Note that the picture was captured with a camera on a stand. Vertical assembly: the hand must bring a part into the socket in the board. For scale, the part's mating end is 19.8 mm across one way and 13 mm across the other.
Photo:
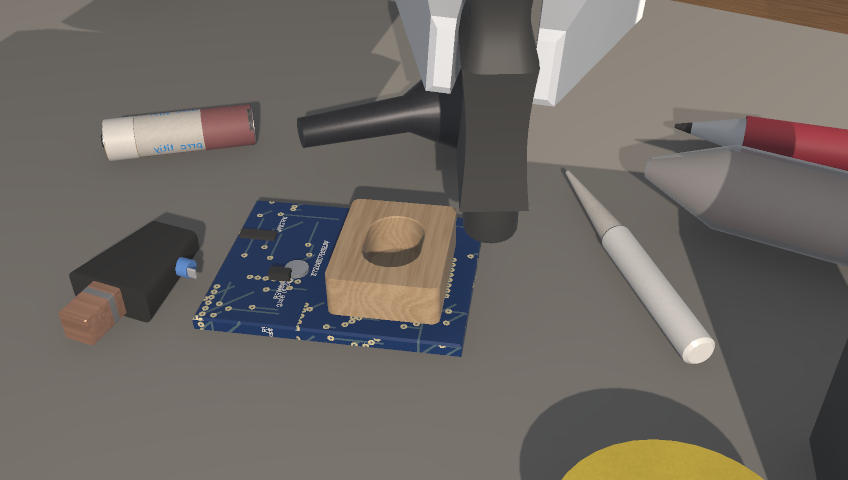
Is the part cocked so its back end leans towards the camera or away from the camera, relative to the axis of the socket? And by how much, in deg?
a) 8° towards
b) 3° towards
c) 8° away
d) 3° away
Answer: b
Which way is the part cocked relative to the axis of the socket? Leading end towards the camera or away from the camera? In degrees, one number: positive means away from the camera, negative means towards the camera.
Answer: 3
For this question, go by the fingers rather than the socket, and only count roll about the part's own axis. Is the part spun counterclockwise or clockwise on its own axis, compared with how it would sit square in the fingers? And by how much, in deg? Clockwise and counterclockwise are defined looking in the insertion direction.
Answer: 9° counterclockwise
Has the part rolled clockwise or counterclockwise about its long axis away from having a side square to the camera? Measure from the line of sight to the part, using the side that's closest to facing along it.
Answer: counterclockwise
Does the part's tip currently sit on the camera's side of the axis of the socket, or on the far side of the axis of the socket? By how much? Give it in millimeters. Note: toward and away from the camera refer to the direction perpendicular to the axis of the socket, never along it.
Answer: 17.4 mm to the camera's side
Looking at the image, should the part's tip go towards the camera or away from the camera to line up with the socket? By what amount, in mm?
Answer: 17.4 mm away
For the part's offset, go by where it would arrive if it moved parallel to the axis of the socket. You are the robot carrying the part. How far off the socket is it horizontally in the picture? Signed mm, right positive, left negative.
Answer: +24.4 mm
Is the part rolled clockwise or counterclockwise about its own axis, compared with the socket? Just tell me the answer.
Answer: counterclockwise
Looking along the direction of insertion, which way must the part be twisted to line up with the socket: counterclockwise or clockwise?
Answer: clockwise
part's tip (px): (489, 218)
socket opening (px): (393, 240)
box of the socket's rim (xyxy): [362, 216, 424, 266]
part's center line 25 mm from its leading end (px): (493, 131)
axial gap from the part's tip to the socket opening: 20.1 mm
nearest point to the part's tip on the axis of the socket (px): (391, 178)
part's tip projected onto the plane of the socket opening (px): (486, 282)
